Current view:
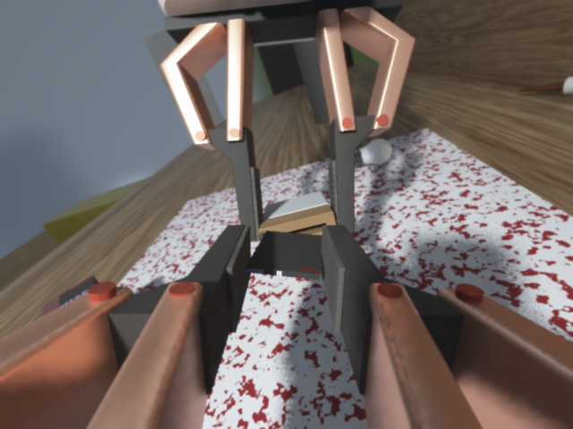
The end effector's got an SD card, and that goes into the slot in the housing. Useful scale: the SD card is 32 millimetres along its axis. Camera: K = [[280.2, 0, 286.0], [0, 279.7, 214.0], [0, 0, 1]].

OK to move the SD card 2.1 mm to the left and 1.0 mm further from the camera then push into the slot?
No. That move goes the wrong way. Swing the SD card's rear end 8.5° to the right, pivoting on its leading end. Twist it 16.6° anticlockwise, as seen from its rear end. Move the SD card 2.1 mm to the right and 1.0 mm further from the camera. Then slide it straight in.

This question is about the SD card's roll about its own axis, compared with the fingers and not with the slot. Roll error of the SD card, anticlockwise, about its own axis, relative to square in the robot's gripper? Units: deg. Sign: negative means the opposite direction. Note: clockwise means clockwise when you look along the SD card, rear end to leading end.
-1.4

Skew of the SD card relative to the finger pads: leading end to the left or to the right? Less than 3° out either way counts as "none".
right
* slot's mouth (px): (298, 233)
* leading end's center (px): (294, 234)
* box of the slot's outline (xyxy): [269, 222, 327, 243]
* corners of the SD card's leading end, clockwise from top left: (266, 230), (322, 235), (322, 239), (266, 234)
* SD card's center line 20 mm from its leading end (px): (287, 256)
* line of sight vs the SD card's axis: 23.9°
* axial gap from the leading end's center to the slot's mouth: 4.2 mm
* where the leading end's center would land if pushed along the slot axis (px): (293, 231)
